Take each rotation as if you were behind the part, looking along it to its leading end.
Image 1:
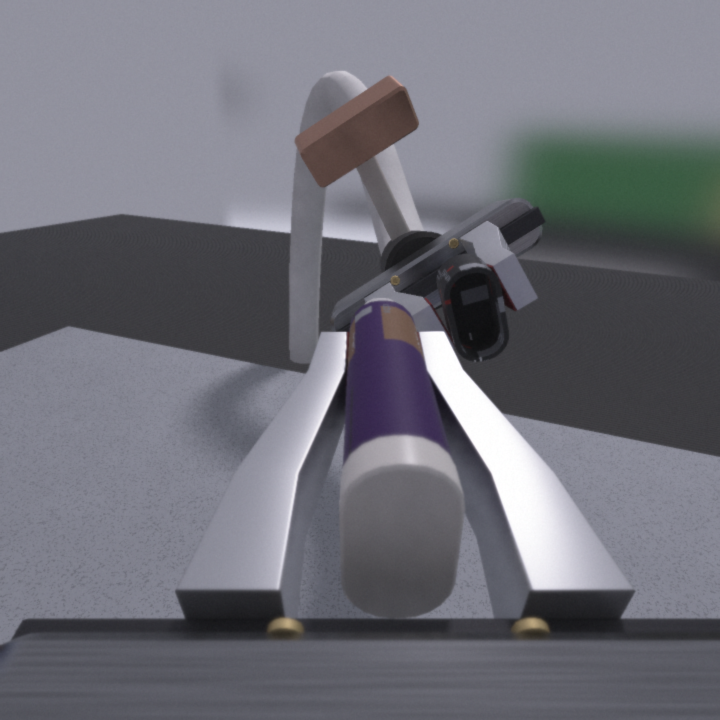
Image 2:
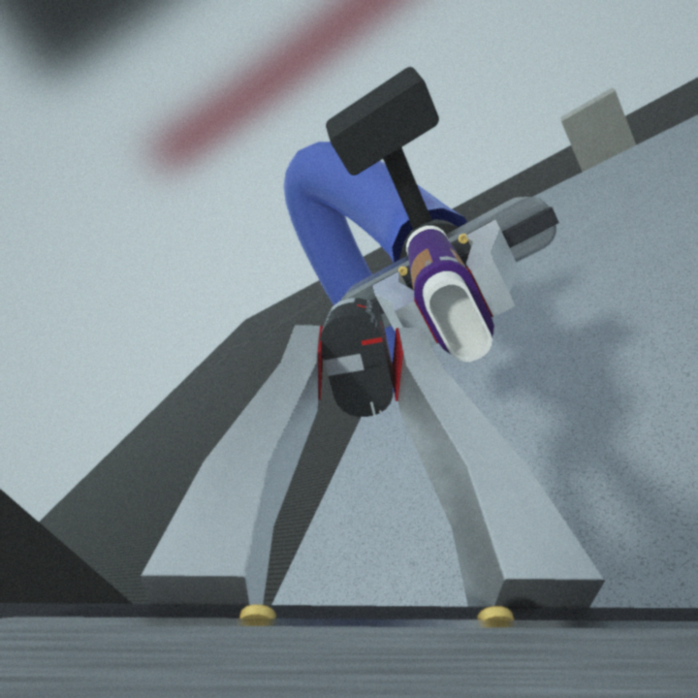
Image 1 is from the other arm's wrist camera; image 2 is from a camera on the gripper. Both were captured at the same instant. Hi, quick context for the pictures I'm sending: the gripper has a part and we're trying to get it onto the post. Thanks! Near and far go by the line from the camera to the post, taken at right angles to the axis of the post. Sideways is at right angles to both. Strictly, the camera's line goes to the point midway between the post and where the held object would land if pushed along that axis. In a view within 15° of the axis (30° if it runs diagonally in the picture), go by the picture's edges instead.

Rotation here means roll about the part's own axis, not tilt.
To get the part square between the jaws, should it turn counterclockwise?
No

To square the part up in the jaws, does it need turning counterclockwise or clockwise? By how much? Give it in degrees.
15 degrees clockwise

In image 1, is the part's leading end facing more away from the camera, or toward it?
Toward
